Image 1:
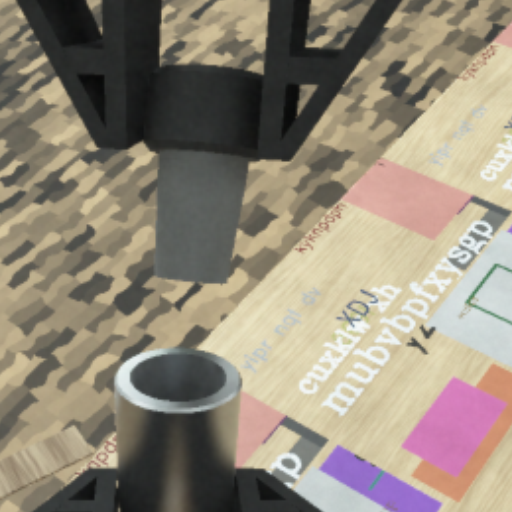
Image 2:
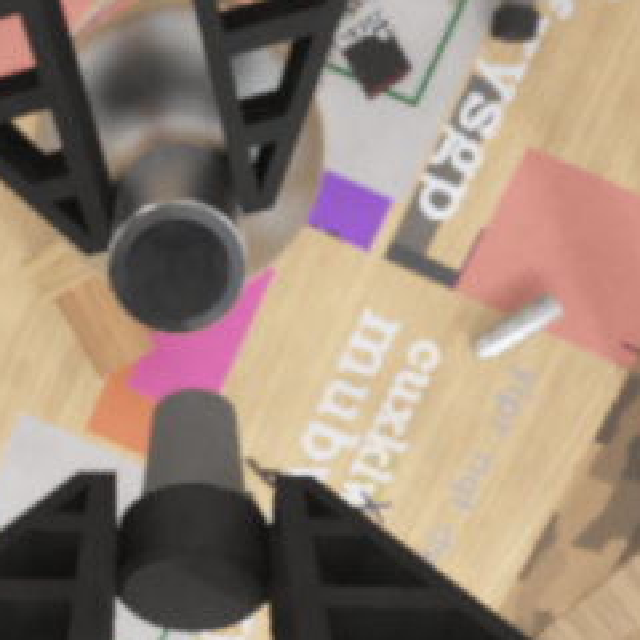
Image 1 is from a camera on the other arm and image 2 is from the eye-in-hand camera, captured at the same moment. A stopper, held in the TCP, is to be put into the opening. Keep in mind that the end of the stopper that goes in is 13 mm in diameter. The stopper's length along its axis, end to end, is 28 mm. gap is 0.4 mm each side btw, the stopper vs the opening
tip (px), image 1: [190, 279]
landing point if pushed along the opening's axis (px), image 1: [189, 321]
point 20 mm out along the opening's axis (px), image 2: [176, 334]
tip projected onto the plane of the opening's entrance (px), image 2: [193, 393]
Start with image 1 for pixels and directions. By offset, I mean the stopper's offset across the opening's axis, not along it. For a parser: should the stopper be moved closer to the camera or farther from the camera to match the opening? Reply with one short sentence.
It should be moved closer to the camera.
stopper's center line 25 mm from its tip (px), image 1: [210, 97]
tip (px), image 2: [194, 417]
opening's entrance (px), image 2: [177, 270]
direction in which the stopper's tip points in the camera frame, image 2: [0.04, -0.79, 0.61]
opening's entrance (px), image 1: [178, 376]
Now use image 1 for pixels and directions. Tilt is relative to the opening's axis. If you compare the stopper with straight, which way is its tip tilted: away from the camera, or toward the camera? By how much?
Toward the camera, 18.9 degrees
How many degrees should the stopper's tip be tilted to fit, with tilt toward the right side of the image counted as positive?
4.8°
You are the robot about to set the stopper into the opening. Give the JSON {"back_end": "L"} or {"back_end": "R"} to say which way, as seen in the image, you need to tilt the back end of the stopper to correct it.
{"back_end": "L"}
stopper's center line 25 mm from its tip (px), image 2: [192, 576]
